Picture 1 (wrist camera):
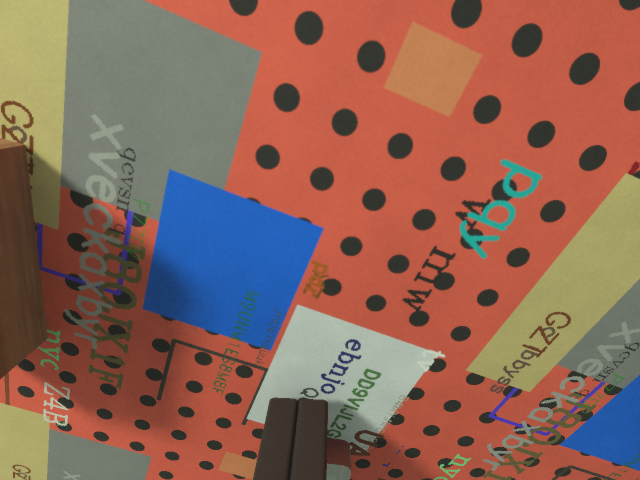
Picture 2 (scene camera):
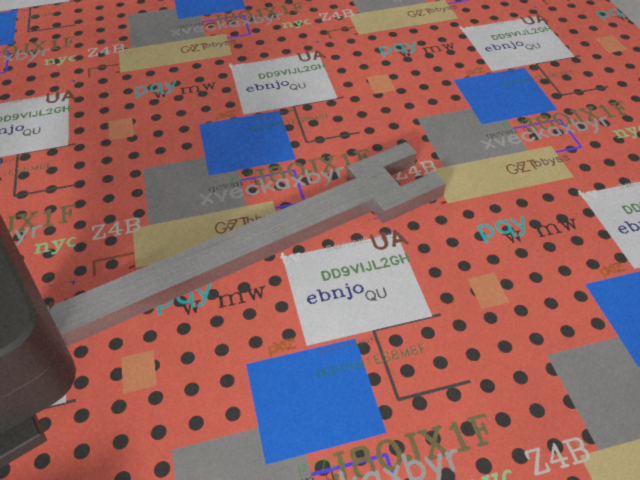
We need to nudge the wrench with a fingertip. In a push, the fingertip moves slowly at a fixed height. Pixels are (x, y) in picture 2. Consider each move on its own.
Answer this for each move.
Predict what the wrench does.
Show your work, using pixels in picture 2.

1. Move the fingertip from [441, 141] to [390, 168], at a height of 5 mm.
Center of mass: [275, 233]
Looking along the push, its line passes 2 mm right of the center of mass.
That leaves almost no lever to turn it.
Answer: It slides along with almost no turn.

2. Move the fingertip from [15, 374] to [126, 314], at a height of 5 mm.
Center of mass: [275, 233]
The line of the push goes through the center of mass.
That leaves almost no lever to turn it.
Answer: It slides along with almost no turn.
